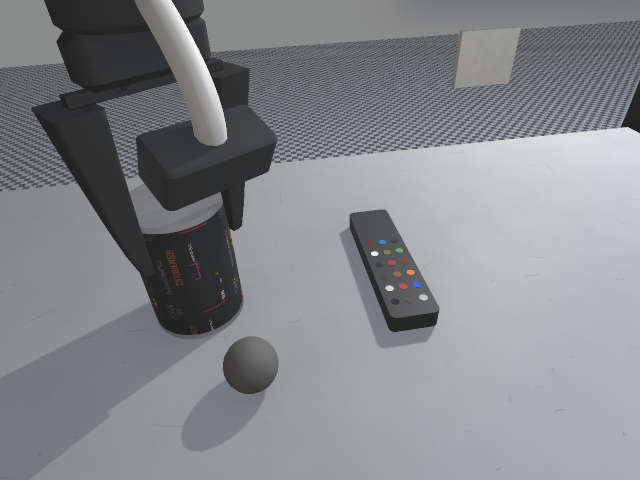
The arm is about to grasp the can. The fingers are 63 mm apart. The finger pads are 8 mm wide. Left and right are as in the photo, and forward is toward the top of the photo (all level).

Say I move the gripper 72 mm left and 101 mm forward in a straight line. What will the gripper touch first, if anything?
The can
